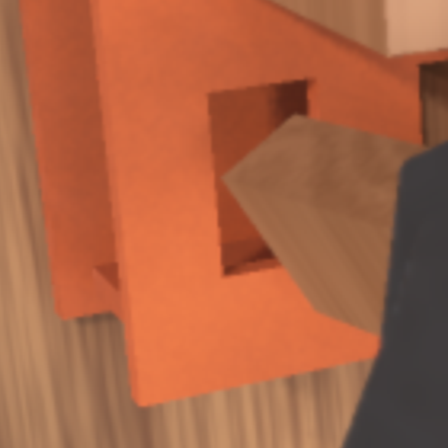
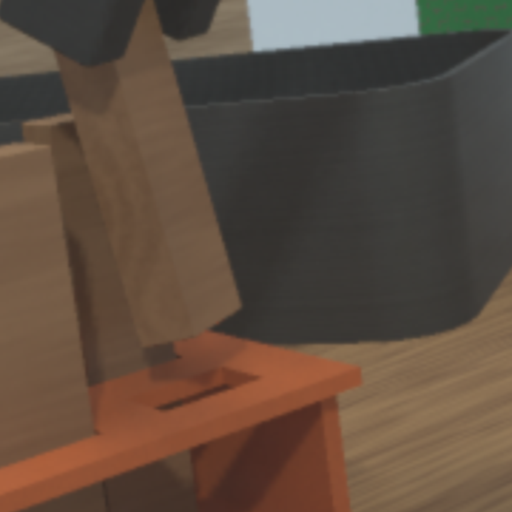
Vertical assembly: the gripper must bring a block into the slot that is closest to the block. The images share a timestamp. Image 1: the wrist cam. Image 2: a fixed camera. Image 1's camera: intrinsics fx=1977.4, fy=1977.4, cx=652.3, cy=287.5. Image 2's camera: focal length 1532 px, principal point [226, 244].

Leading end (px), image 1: [304, 214]
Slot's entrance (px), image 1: [269, 177]
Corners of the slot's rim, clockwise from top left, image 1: [206, 92], [317, 77], [329, 258], [222, 277]
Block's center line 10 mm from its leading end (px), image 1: [366, 233]
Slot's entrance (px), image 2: [194, 388]
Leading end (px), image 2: [193, 327]
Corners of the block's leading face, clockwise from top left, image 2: [141, 348], [190, 318], [241, 308], [195, 337]
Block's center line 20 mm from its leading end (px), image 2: [152, 189]
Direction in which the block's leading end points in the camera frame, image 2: [0.28, 0.95, 0.11]
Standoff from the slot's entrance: 8.6 mm
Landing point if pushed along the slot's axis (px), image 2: [201, 386]
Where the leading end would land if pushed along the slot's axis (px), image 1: [268, 189]

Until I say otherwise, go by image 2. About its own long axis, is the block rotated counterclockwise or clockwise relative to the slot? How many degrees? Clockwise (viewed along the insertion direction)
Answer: 29.2° counterclockwise

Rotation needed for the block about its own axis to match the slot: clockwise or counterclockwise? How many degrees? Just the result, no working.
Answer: 29.2° clockwise

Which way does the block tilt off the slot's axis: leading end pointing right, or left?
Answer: Right

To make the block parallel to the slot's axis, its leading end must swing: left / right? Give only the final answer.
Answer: Left

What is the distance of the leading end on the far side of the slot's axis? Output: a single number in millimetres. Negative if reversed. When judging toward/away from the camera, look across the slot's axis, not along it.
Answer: 0.4

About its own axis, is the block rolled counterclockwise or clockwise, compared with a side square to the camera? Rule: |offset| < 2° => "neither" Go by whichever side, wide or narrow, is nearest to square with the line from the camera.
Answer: Clockwise

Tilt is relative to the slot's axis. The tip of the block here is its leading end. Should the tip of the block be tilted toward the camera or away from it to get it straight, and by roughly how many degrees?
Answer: Away from the camera, 5.4°

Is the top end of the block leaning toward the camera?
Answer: No
